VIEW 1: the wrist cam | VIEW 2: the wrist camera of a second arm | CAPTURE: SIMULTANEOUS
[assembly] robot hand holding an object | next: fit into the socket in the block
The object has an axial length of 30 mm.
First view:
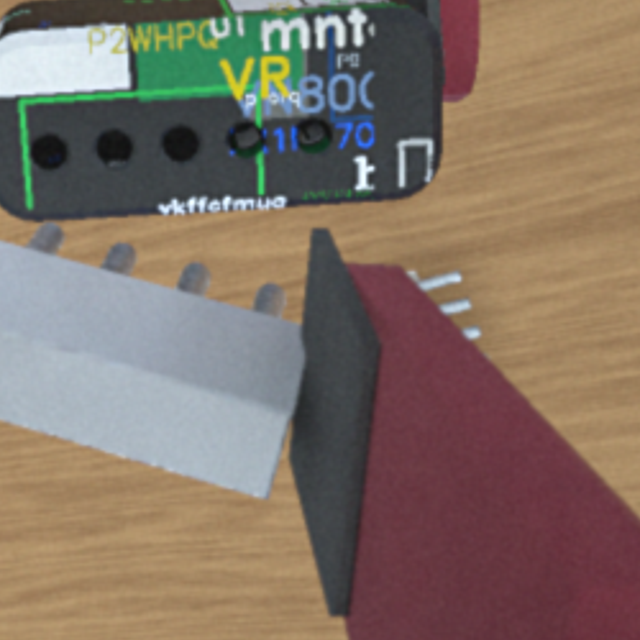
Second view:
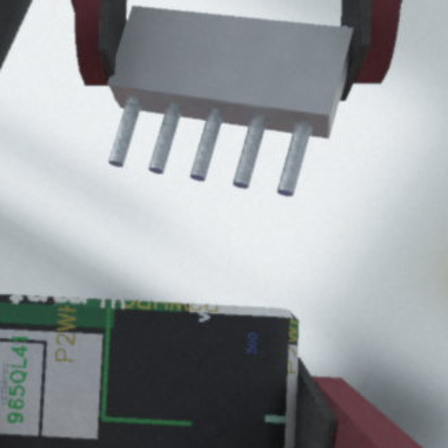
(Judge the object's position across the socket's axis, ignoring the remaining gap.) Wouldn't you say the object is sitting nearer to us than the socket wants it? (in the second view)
No
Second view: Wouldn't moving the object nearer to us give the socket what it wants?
Yes
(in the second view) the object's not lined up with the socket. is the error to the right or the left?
to the right
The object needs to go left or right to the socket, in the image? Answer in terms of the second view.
Left
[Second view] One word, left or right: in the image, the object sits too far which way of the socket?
right
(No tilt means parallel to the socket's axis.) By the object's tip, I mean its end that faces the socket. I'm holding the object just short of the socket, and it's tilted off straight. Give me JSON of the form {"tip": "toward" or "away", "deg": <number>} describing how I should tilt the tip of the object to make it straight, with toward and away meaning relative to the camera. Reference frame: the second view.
{"tip": "away", "deg": 5}
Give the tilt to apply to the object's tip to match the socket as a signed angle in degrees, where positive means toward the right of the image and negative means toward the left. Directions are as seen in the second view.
+13°
